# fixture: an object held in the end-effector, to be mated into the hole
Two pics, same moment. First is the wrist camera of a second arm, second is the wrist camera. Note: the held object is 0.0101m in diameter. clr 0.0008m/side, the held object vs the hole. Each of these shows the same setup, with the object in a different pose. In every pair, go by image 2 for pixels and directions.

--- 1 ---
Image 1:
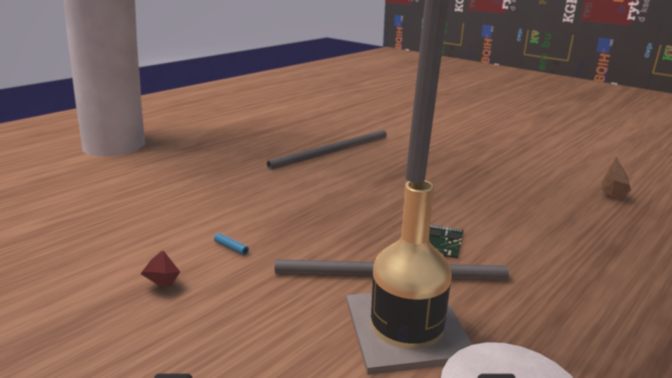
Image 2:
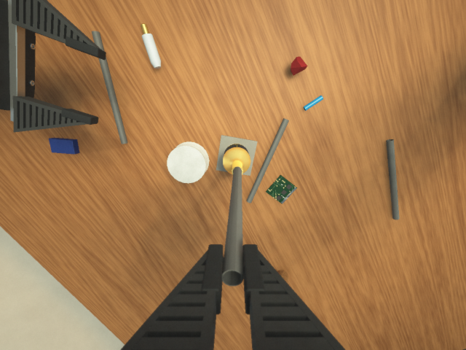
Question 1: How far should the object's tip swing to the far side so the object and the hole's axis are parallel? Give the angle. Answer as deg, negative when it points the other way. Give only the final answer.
1
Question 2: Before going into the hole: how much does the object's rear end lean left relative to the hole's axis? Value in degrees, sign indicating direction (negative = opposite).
2
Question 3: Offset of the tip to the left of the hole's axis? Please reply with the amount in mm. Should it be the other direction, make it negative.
-0.3
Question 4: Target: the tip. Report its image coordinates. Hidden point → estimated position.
(237, 170)
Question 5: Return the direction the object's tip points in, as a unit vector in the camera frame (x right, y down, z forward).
[0.04, -0.33, 0.94]

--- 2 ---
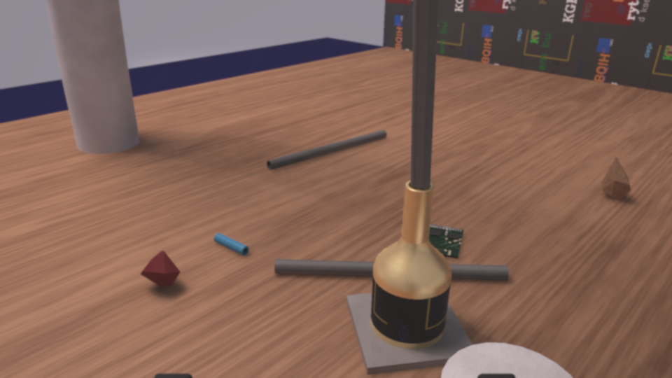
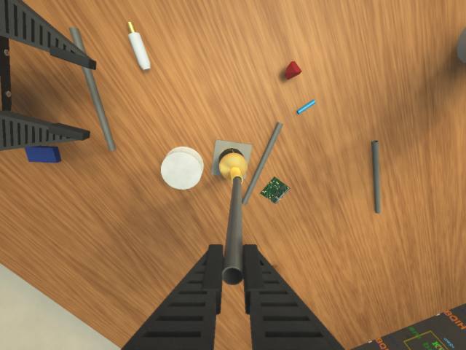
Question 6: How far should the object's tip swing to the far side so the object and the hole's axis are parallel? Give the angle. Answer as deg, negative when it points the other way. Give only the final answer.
-9
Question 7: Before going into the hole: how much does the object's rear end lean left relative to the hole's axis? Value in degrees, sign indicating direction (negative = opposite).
5
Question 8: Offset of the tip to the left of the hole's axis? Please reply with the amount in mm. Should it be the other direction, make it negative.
0.4
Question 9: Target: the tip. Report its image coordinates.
(237, 180)
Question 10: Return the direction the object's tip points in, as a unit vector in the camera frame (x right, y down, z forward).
[0.04, -0.24, 0.97]

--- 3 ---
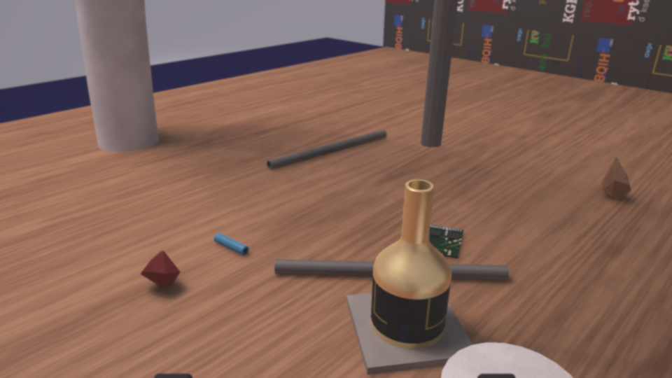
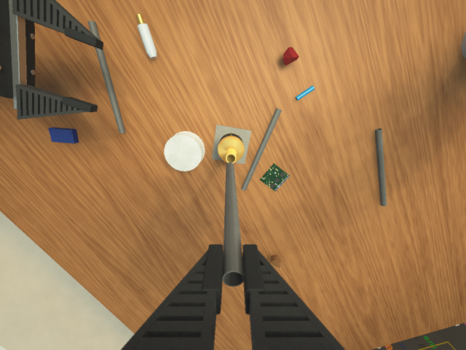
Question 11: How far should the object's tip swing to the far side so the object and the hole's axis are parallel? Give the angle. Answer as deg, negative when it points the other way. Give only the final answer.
1
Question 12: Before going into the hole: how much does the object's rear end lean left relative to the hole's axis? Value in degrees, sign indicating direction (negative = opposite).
-1
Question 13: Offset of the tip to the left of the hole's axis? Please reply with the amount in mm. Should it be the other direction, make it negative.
1.1
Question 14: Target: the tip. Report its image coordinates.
(230, 166)
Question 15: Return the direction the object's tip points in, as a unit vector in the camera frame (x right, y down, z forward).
[-0.02, -0.37, 0.93]

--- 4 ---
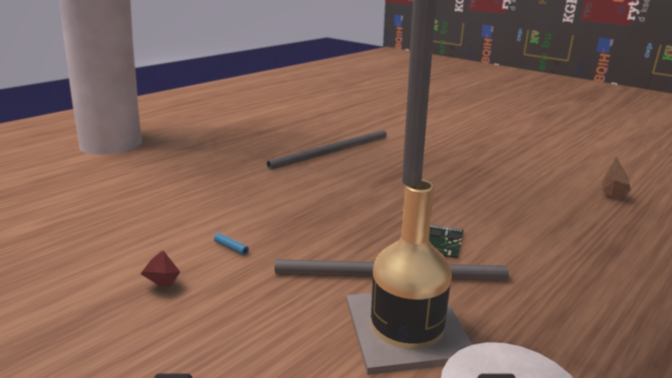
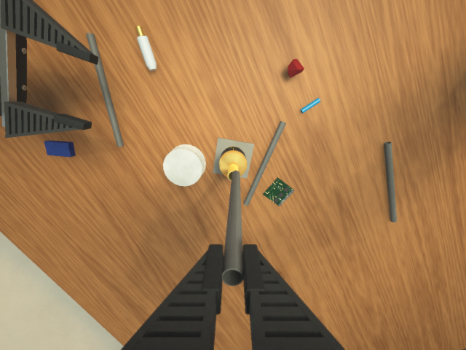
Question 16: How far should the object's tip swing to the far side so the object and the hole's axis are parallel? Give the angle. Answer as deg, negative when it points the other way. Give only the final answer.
-1
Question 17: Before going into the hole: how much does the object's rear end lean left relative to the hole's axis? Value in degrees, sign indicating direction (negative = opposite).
1
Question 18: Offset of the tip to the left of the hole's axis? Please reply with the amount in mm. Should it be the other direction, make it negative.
-3.7
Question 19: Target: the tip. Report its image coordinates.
(235, 174)
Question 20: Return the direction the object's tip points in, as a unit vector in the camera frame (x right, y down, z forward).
[0.03, -0.30, 0.95]

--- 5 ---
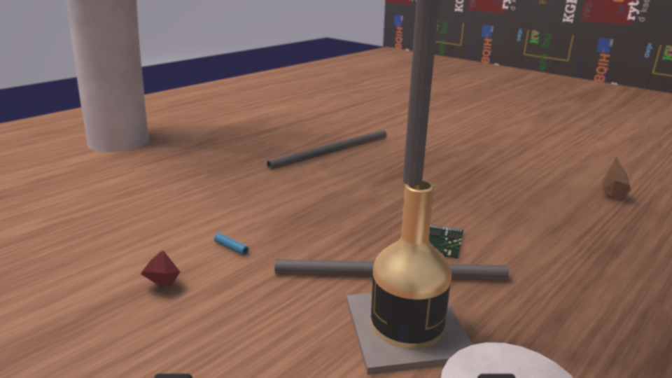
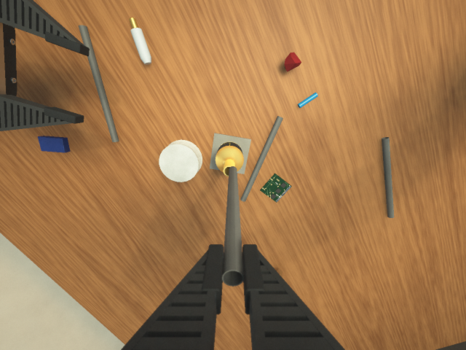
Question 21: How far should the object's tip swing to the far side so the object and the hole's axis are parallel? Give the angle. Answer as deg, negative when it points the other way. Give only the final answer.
0
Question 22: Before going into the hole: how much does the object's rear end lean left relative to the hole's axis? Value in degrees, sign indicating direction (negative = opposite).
0
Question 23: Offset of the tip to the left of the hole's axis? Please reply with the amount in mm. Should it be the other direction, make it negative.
-4.9
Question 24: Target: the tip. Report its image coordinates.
(233, 170)
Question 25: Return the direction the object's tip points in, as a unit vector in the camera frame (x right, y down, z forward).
[0.00, -0.34, 0.94]

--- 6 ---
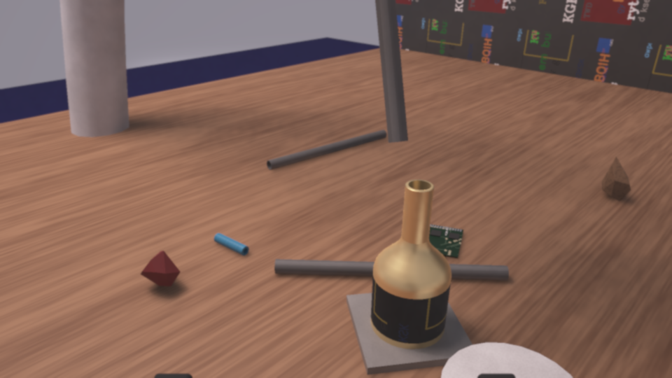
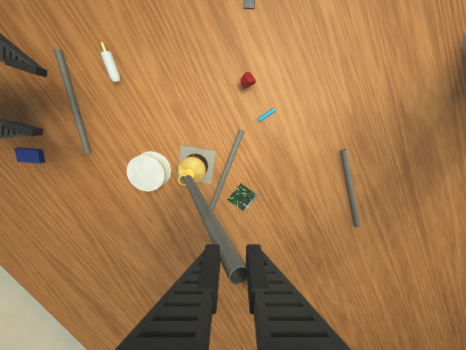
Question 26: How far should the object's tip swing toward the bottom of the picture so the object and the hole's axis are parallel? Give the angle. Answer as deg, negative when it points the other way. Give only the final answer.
0
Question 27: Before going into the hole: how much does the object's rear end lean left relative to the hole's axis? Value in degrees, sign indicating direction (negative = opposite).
-21
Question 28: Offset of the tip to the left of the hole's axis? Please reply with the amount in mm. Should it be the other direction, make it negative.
-11.3
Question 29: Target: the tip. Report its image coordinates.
(188, 178)
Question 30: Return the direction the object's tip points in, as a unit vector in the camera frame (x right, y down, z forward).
[-0.36, -0.26, 0.90]
